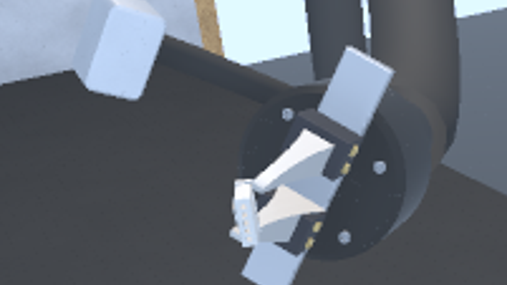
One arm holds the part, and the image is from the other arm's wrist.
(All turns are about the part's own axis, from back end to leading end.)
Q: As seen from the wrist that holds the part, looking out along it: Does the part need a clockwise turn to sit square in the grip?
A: No

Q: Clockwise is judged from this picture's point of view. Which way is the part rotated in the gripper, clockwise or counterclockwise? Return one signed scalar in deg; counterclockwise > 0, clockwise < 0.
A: 32

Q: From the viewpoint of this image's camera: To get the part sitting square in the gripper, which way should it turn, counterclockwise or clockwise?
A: Clockwise

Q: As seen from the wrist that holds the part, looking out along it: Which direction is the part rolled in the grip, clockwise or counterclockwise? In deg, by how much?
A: 32 deg clockwise
